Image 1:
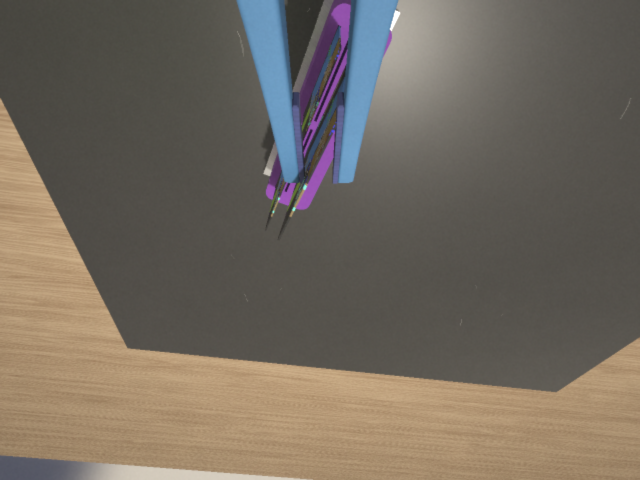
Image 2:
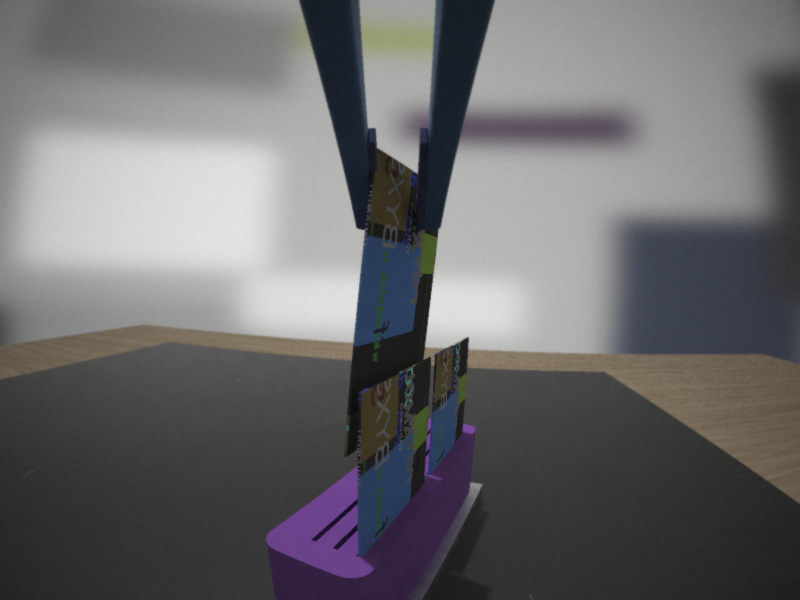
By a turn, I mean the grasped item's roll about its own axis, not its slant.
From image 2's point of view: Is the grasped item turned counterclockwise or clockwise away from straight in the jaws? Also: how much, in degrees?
24 degrees clockwise
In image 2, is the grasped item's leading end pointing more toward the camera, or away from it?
away
